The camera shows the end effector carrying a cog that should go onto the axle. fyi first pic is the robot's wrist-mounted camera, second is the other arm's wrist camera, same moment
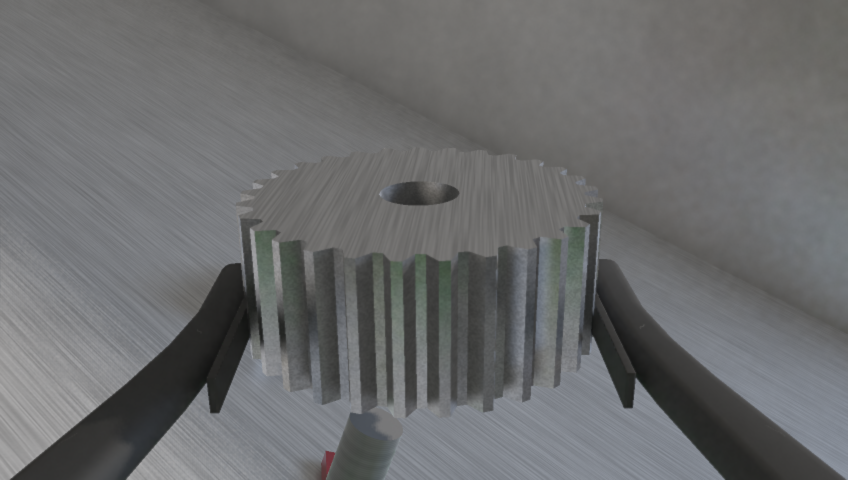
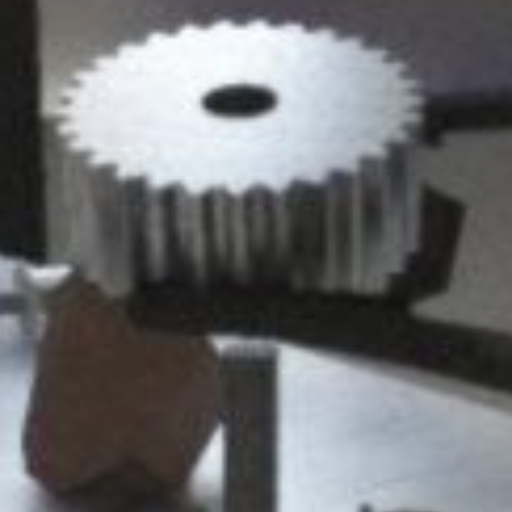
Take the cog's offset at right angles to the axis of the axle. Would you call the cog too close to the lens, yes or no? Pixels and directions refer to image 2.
No
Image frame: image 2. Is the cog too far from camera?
Yes
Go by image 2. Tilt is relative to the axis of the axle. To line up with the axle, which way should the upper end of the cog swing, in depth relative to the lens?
Away from the lens
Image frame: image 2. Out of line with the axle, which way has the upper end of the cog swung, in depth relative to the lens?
Toward the lens
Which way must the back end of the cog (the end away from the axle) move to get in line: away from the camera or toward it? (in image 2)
Away from the camera
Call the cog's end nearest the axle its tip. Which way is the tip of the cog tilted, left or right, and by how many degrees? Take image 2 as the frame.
Right, 2.4 degrees
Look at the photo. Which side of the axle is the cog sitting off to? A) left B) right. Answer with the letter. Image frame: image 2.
A
